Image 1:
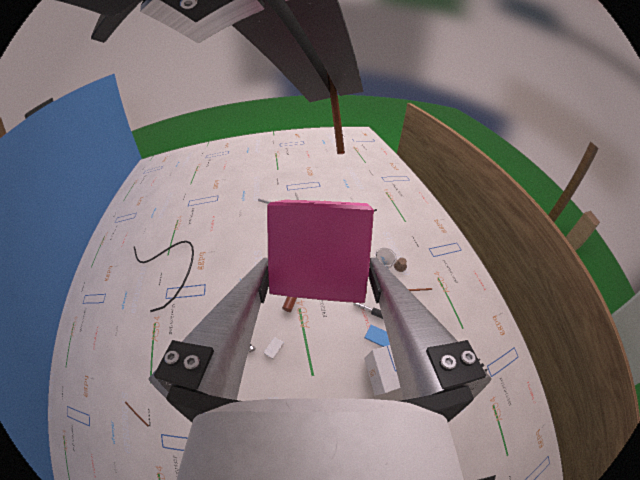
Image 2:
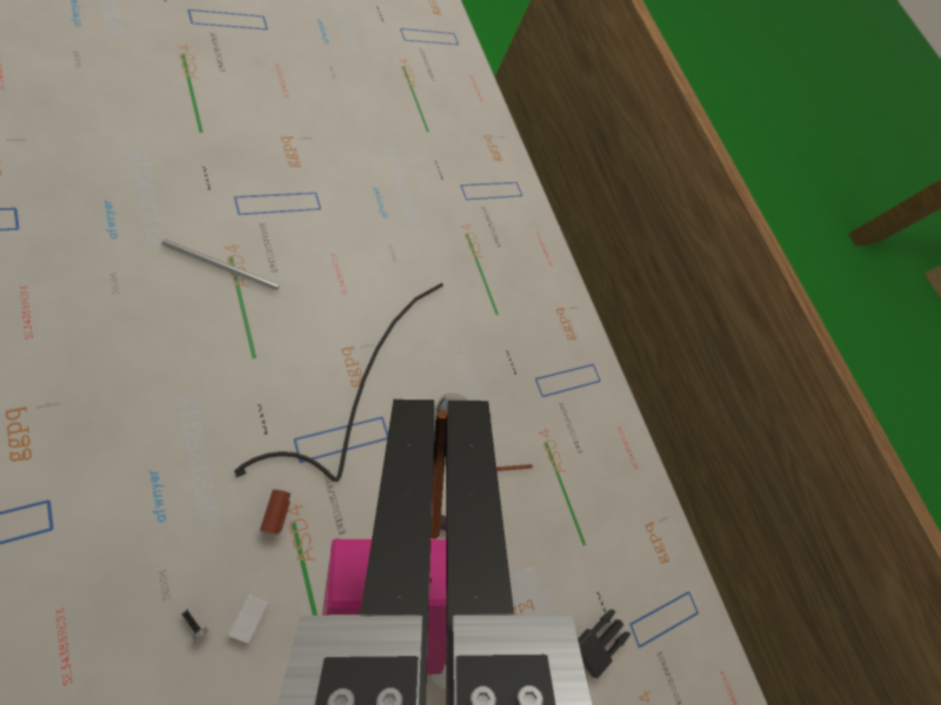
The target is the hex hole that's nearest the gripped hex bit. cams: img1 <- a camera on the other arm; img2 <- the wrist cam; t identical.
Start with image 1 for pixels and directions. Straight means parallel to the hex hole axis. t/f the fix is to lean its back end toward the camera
true
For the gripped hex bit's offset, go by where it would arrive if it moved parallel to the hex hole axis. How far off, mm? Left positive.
1.7 mm
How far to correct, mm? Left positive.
-1.7 mm
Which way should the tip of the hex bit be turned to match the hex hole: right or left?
Left
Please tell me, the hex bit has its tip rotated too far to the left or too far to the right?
Too far to the right.
